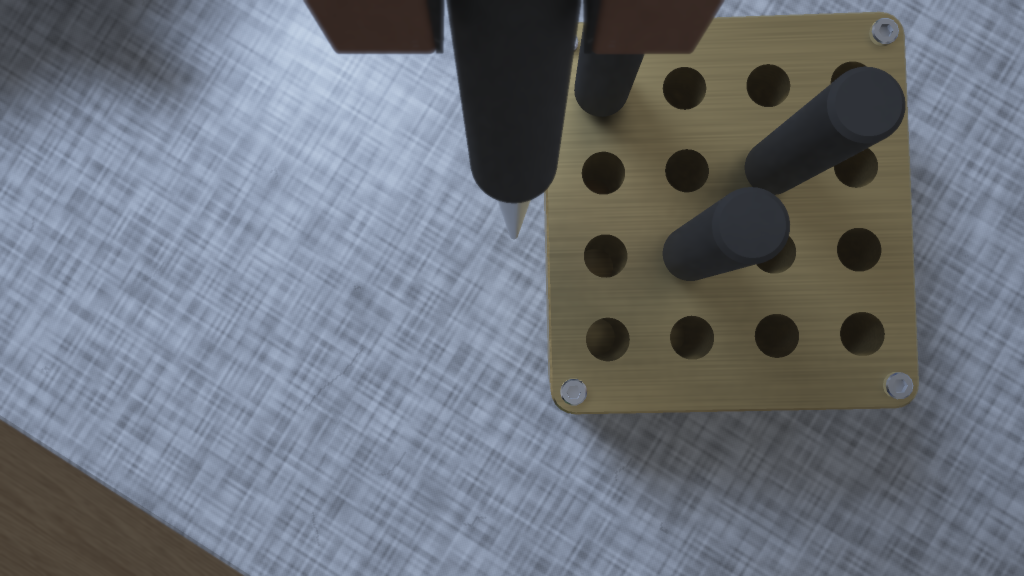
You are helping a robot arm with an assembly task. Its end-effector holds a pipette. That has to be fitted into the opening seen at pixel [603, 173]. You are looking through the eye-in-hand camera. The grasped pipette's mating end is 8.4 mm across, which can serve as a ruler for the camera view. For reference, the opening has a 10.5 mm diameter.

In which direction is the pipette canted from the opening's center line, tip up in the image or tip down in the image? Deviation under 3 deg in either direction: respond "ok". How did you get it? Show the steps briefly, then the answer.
Tip at [513, 235]
50 mm back along its center line: [513, 132]
If it were straight, that would be at [501, 195]
The difference has a component of 63.4 px up in the image
At about 7.27 px/mm, that's 63.4 / 7.27 = 8.7 mm
Its top leans asin(8.7 / 50) = 10° that way, so its tip points down in the image
Answer: down
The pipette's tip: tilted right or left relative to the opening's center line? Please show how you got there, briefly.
Tip at [513, 235]
50 mm back along its center line: [513, 132]
If it were straight, that would be at [501, 195]
The difference has a component of 12.0 px right
At about 7.31 px/mm, that's 12.0 / 7.31 = 1.6 mm
Its top leans asin(1.6 / 50) = 2° that way, so its tip points left
Answer: left
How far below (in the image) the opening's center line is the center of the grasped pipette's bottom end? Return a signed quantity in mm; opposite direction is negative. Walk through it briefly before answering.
Tip at [513, 235], opening at [603, 173]
Gap along the axis ≈ 33.7 mm
Pushed straight in, it lands at [518, 250]
Its miss has a component of 77.1 px down in the image
Scale that way ≈ 4.13 px/mm
Offset = 77.1 / 4.13 = 18.7 mm
Answer: 18.7
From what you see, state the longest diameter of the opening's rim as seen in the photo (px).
43 px
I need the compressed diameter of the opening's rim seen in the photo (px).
43 px
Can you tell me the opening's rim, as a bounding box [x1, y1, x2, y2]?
[581, 151, 625, 194]
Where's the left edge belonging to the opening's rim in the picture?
[581, 173]
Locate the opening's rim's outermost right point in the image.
[625, 173]
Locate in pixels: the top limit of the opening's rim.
[603, 151]
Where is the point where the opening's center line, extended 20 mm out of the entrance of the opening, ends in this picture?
[610, 155]
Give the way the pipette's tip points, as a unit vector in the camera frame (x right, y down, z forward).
[0.00, 0.21, 0.98]
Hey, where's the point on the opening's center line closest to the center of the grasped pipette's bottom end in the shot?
[616, 141]
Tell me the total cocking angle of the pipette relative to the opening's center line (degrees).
10 deg
